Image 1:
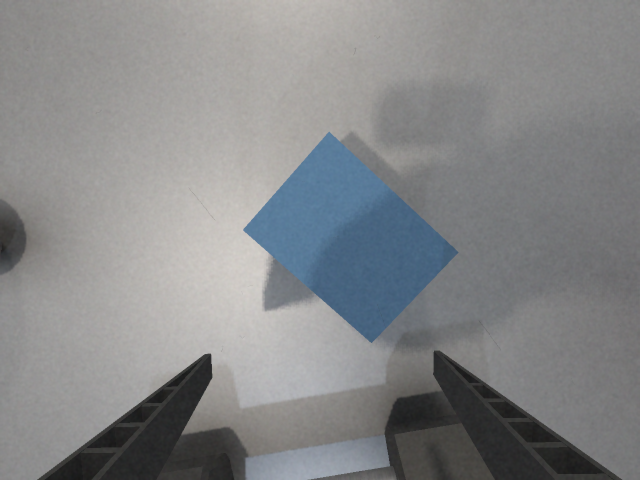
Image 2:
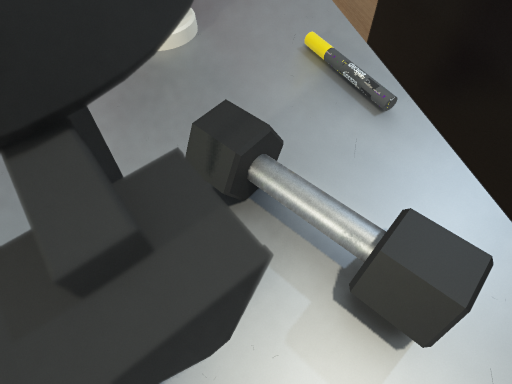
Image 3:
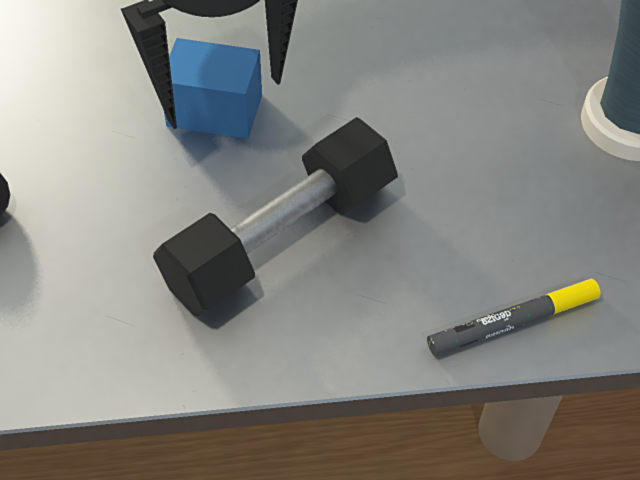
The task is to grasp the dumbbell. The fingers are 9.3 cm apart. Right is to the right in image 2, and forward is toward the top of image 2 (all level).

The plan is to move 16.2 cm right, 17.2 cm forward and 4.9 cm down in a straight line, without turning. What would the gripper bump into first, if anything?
The dumbbell
